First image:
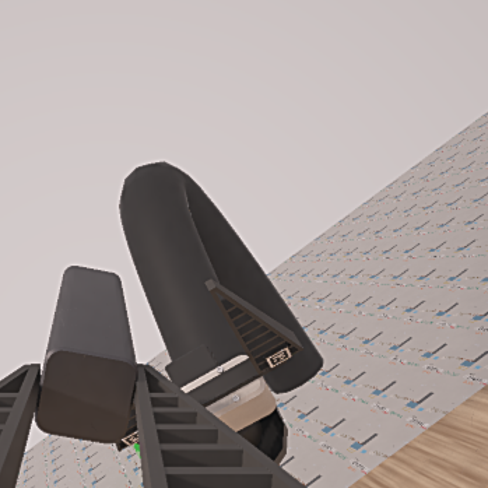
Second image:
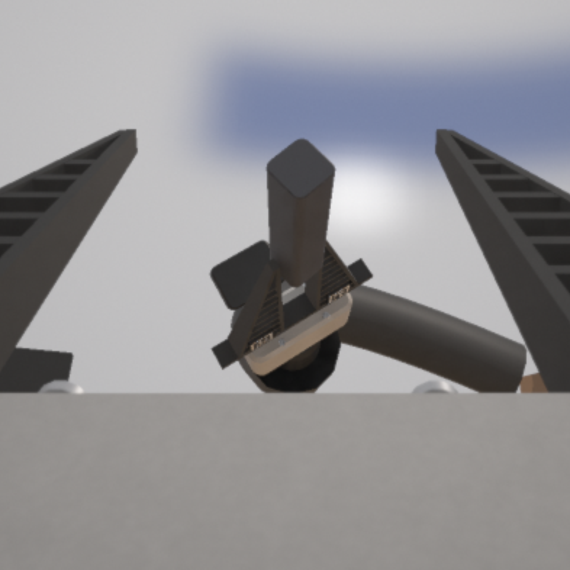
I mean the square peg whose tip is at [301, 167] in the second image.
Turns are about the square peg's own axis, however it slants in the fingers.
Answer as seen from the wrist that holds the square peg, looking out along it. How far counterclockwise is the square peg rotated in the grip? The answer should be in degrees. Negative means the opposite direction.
-11
